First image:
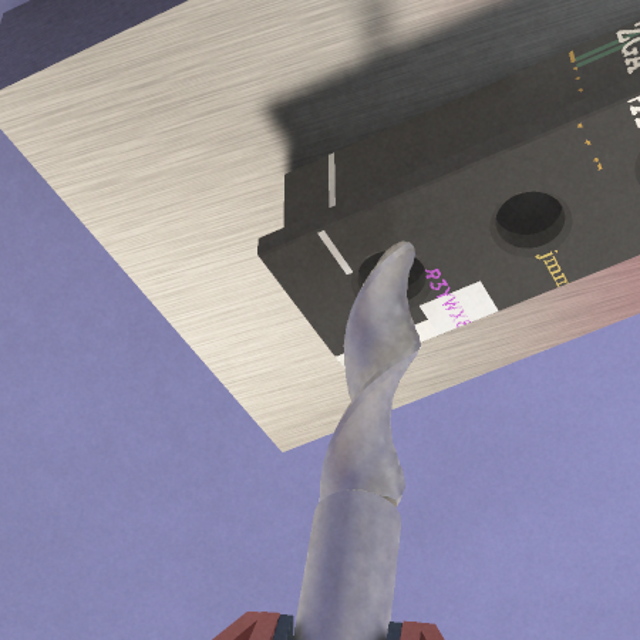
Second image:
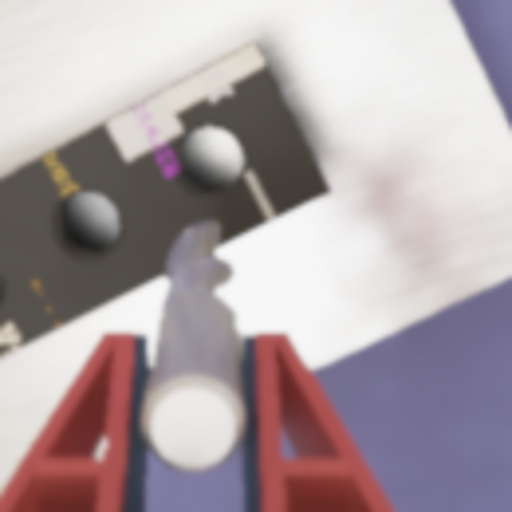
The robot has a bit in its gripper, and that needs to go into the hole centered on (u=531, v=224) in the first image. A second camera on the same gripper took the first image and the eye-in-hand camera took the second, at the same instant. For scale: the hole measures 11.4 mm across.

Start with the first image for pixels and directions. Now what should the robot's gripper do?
Tilt the bit's rear end 7 deg right, pivoting on its leading end. Shift the bit 0.022 m right and 0.005 m away from the camera. Then push it straight in.
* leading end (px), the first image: (393, 266)
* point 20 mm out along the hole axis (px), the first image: (545, 305)
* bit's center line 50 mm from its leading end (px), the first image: (358, 513)
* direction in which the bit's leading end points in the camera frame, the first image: [0.01, -0.72, 0.70]
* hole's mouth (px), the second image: (86, 225)
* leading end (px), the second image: (202, 249)
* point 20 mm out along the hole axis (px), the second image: (60, 247)
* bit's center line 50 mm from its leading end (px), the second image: (198, 327)
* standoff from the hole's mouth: 0.012 m
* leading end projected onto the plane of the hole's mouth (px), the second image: (211, 235)
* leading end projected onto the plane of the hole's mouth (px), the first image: (390, 217)
